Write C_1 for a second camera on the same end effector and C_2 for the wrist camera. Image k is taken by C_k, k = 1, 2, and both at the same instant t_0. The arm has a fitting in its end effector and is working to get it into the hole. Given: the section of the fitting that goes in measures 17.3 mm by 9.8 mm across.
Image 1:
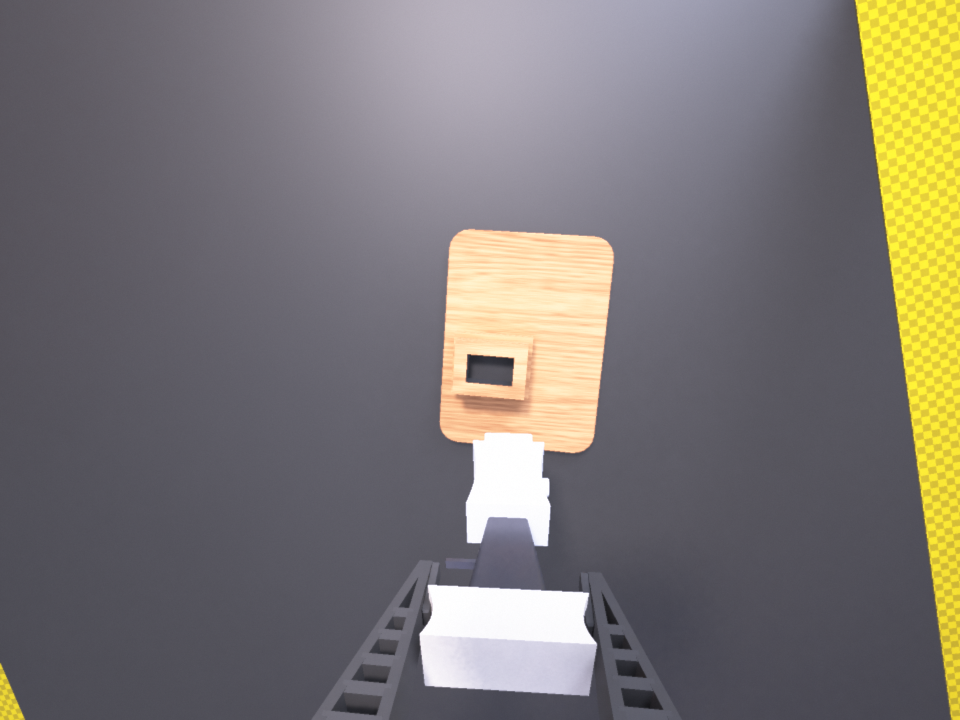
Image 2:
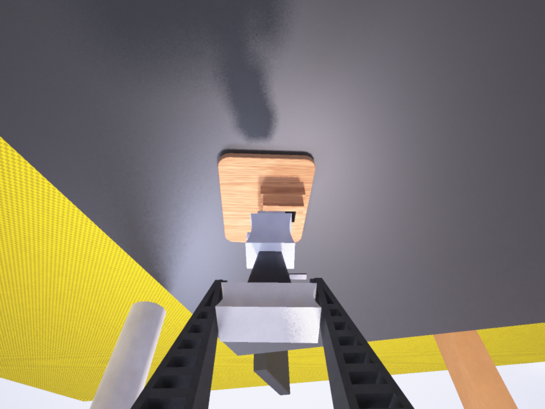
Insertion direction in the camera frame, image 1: [0.10, -0.16, 0.98]
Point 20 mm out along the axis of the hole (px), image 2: (283, 237)
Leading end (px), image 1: (508, 443)
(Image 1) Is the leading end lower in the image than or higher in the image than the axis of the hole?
Lower
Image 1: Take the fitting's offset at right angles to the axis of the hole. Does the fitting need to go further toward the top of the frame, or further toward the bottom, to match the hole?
Further toward the top
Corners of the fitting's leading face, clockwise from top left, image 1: (486, 433), (530, 434), (529, 454), (486, 453)
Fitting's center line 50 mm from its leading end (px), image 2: (269, 268)
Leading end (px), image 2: (271, 217)
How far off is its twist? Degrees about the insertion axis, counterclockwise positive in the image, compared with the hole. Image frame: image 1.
+3
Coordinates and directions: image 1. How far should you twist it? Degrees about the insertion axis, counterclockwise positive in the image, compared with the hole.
-3
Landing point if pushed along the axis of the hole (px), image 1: (509, 426)
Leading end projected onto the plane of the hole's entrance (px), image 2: (270, 193)
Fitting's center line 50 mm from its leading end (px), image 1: (507, 549)
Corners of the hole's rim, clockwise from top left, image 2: (269, 210), (296, 211), (294, 222), (269, 221)
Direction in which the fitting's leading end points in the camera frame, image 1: [0.07, -0.46, 0.89]
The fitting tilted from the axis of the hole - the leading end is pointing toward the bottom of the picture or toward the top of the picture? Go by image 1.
Up
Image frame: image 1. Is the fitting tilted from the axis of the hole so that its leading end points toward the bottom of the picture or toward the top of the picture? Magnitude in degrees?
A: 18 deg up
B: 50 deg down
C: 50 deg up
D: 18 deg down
A
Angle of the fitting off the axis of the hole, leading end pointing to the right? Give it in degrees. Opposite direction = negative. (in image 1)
-2
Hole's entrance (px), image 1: (489, 370)
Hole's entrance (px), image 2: (282, 216)
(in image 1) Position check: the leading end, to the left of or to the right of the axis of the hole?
Right
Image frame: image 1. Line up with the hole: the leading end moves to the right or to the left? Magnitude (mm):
Left, 8.6 mm
